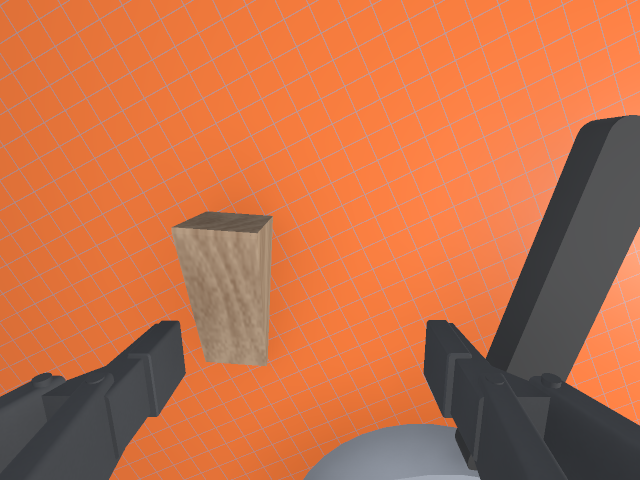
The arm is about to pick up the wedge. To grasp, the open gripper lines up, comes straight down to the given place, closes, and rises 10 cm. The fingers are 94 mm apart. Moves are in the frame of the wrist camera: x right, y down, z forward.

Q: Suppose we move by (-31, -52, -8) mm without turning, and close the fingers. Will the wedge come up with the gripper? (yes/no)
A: yes

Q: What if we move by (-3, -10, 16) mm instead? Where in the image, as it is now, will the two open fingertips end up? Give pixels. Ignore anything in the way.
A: (191, 313) and (406, 312)
